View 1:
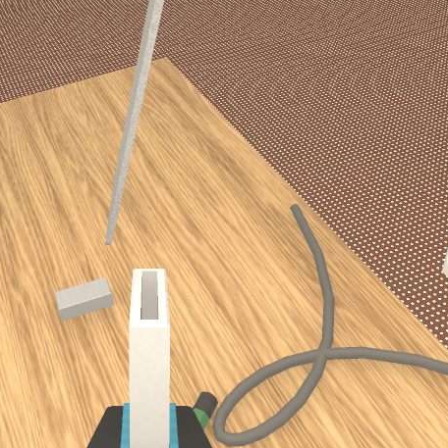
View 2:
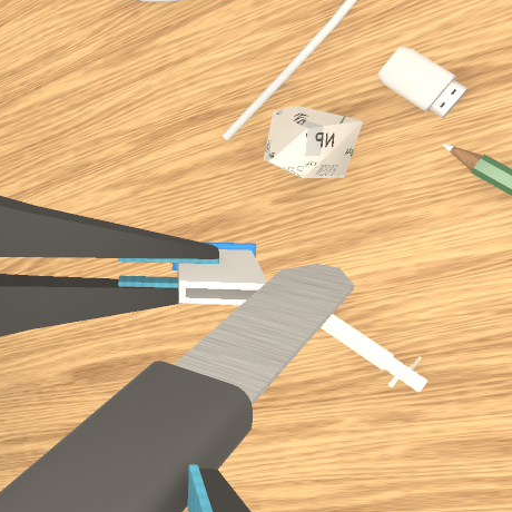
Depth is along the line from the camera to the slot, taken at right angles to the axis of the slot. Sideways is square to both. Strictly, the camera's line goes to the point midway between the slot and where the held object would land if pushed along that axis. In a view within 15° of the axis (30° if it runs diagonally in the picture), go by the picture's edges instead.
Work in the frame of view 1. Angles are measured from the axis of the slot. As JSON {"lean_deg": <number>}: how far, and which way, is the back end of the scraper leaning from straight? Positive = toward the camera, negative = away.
{"lean_deg": 31.9}
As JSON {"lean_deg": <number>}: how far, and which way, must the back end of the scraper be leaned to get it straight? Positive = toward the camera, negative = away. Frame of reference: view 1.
{"lean_deg": -31.9}
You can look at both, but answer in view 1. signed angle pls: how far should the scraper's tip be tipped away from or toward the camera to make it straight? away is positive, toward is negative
-31.9°
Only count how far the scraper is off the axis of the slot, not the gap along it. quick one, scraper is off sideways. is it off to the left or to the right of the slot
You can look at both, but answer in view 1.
to the left
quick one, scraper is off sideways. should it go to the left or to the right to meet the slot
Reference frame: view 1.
to the right
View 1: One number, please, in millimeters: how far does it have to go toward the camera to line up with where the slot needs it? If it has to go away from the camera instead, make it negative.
+24.9 mm
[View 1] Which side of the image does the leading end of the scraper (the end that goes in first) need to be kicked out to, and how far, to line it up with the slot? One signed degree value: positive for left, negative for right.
-9.0°
